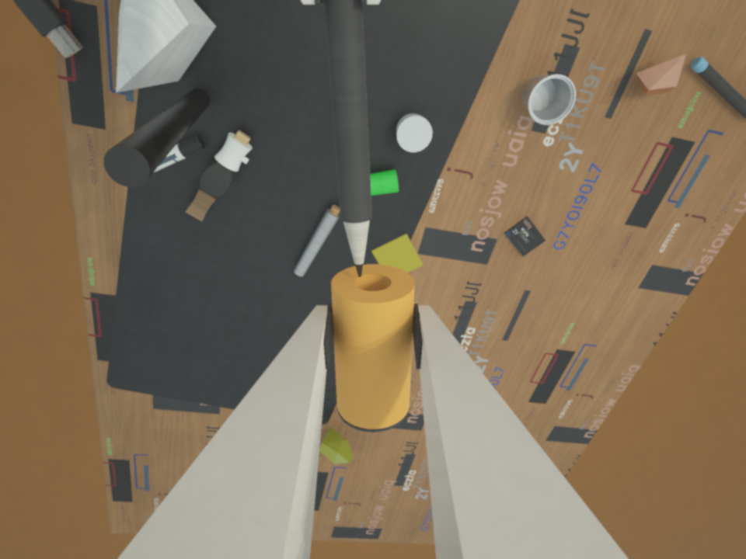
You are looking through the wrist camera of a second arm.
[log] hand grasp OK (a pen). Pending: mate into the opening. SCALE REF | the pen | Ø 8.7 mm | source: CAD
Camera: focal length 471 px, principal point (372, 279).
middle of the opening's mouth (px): (372, 282)
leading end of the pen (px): (359, 276)
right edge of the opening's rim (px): (391, 282)
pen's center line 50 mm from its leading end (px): (348, 93)
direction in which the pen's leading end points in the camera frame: [0.04, 0.90, 0.43]
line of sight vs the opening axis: 62°
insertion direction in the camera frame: [0.00, 0.89, 0.46]
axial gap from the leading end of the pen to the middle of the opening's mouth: 0.0012 m
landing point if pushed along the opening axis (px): (359, 280)
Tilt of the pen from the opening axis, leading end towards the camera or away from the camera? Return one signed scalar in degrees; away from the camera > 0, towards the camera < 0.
-2
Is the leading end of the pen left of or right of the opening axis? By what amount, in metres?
left, 0.0038 m
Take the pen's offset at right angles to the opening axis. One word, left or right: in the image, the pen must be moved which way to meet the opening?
right
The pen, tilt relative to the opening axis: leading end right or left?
right
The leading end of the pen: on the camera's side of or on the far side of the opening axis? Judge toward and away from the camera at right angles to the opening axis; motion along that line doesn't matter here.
far side
